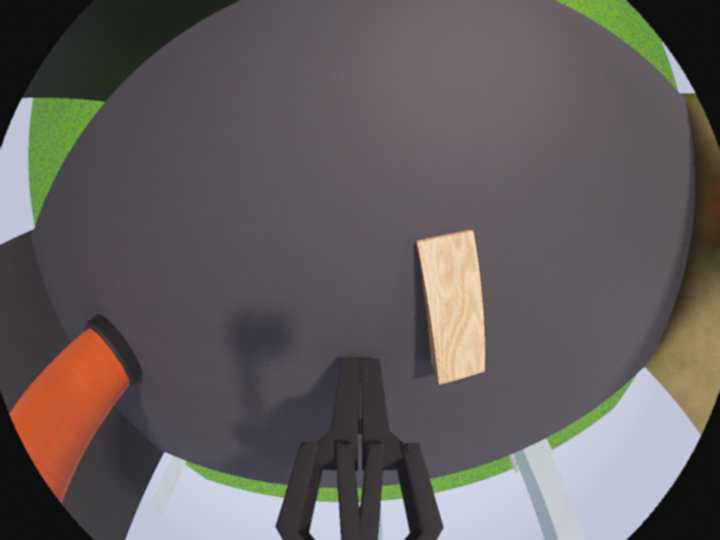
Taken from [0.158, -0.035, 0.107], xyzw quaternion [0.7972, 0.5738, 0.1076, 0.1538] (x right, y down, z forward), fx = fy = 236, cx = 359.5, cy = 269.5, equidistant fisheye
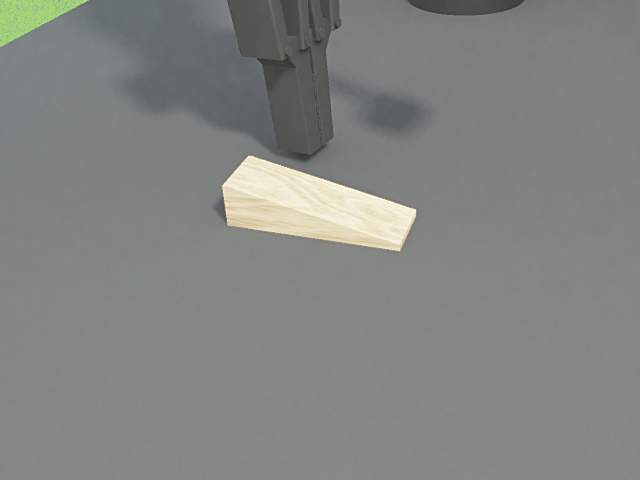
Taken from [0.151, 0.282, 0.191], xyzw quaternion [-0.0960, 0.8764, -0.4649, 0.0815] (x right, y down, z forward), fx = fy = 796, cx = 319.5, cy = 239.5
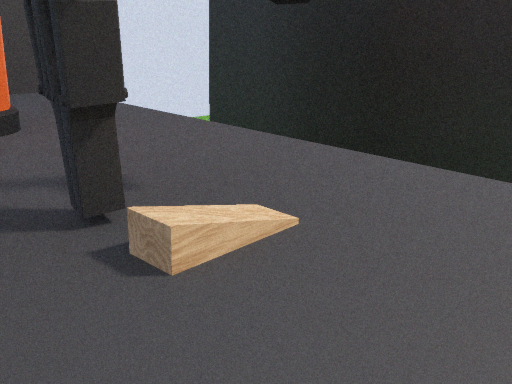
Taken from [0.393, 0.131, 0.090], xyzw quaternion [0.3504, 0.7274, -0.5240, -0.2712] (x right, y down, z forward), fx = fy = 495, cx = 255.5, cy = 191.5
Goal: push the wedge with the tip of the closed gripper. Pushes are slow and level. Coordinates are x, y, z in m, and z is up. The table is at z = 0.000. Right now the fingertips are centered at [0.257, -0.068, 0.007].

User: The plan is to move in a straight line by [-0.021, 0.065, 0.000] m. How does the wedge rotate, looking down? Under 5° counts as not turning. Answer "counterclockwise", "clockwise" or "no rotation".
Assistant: clockwise

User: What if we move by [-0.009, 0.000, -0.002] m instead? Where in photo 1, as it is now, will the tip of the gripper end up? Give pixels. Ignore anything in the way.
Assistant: [356, 357]

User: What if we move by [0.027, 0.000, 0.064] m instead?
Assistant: [377, 486]

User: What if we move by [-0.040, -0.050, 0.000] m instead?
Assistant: [257, 337]

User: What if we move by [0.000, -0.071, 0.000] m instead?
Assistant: [263, 386]

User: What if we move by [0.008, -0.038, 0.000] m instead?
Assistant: [309, 388]
